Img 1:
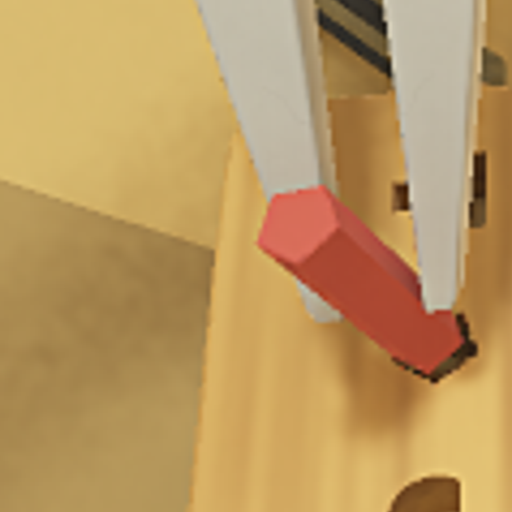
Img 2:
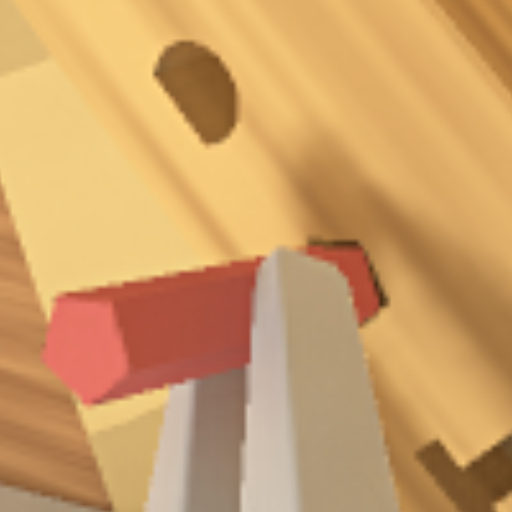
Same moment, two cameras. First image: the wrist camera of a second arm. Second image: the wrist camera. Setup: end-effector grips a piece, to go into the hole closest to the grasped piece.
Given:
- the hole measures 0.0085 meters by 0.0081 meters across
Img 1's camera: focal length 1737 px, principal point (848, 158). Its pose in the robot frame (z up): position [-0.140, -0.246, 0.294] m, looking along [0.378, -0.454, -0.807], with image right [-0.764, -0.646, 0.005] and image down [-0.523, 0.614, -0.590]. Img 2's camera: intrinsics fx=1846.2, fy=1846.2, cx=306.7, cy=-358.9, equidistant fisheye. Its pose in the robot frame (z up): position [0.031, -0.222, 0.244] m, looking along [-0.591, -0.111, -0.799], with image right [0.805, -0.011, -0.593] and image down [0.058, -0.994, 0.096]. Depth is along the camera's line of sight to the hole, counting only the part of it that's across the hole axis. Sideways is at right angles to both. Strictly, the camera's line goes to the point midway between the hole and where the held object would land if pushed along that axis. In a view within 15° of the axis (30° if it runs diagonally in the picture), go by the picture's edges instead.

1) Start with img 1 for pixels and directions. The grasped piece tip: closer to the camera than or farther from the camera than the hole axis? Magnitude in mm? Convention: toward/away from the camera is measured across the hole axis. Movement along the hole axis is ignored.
0 mm

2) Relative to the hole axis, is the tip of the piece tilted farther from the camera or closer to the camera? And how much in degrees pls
farther, 5°

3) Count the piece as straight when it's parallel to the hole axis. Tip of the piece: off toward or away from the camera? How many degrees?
Away, 5°

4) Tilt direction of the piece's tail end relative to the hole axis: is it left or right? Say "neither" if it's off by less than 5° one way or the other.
left

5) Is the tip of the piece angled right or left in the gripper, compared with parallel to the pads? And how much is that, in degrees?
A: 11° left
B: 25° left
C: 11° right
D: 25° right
C
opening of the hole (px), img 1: (435, 345)
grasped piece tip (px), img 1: (428, 338)
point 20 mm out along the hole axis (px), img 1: (397, 240)
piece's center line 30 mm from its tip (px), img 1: (300, 226)
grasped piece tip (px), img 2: (339, 288)
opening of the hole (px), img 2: (340, 284)
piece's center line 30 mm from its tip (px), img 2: (90, 345)
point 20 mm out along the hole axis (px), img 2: (179, 382)
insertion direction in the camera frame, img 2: [0.59, -0.10, 0.80]
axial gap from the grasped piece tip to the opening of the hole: 1 mm
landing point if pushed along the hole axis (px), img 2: (346, 284)
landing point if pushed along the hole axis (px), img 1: (430, 343)
